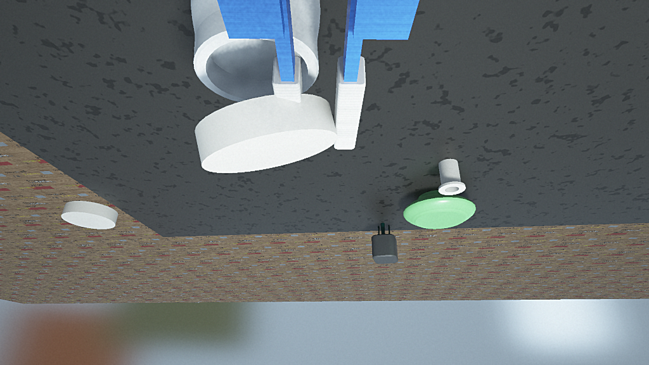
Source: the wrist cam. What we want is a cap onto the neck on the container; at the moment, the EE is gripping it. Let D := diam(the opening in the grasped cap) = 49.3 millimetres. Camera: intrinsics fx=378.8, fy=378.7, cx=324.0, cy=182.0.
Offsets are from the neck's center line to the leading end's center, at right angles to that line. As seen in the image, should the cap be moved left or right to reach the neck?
Left
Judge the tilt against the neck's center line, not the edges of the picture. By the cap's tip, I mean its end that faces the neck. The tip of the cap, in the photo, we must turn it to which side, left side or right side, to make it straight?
right
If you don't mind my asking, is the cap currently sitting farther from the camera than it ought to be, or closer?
farther
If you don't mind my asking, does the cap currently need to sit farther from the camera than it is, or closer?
closer
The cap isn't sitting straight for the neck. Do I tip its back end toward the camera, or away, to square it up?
Toward
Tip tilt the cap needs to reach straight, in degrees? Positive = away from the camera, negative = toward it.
+10°
